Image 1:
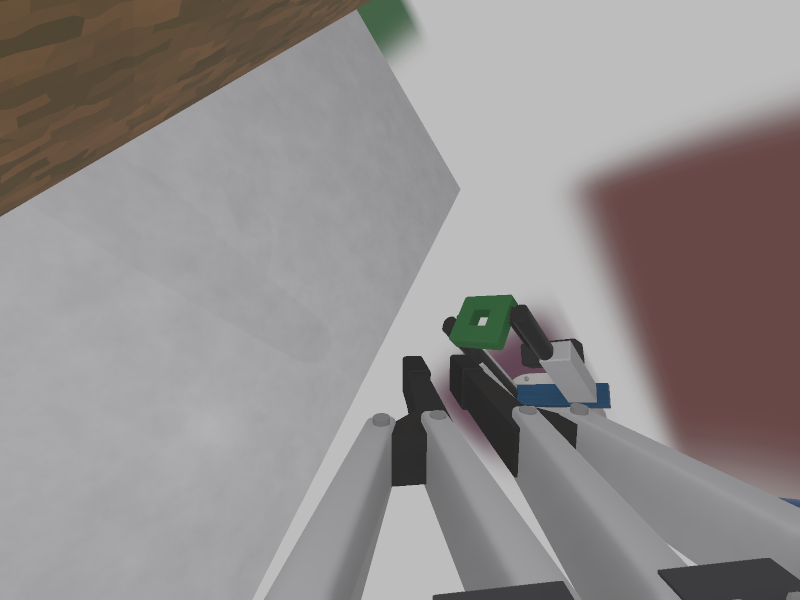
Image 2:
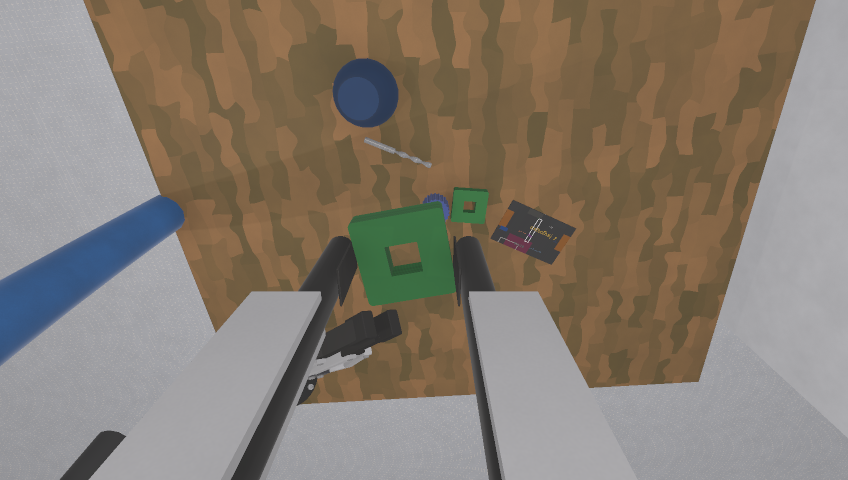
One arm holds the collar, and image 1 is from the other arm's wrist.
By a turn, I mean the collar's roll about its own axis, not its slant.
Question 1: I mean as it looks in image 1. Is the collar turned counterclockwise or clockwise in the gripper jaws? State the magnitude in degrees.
11 deg clockwise

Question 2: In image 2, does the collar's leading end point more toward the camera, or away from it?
away

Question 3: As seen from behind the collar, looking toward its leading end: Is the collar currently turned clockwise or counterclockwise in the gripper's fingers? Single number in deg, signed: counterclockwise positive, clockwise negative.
+11
